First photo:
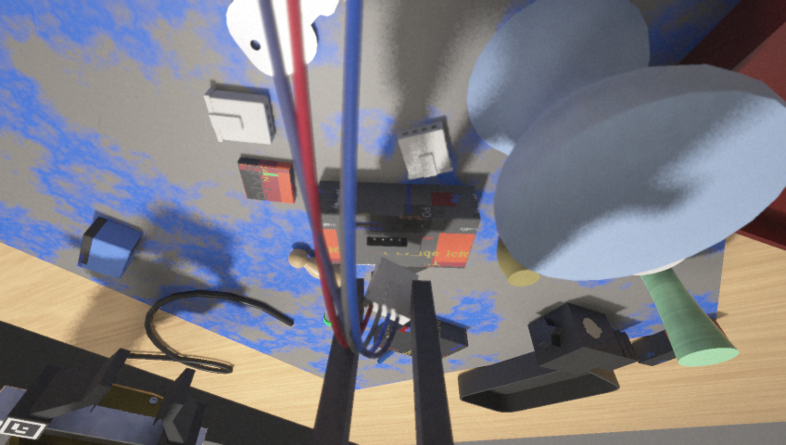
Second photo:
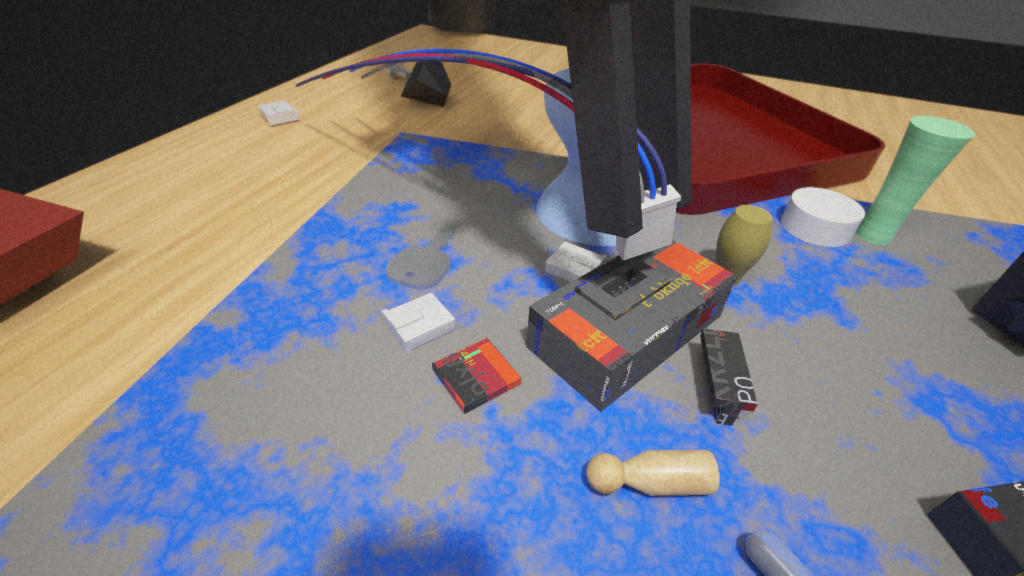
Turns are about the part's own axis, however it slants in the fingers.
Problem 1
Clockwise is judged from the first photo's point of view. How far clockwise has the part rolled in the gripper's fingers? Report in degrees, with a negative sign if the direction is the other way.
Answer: +23.9
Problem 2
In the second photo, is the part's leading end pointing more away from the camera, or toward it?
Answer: Away
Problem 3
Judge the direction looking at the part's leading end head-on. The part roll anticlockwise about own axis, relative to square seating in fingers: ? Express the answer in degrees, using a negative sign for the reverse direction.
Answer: +23.9
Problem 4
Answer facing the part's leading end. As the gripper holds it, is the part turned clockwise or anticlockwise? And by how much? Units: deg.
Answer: Anticlockwise, 23.9 degrees
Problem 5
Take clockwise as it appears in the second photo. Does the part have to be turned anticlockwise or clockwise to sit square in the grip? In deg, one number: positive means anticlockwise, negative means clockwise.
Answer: +23.9
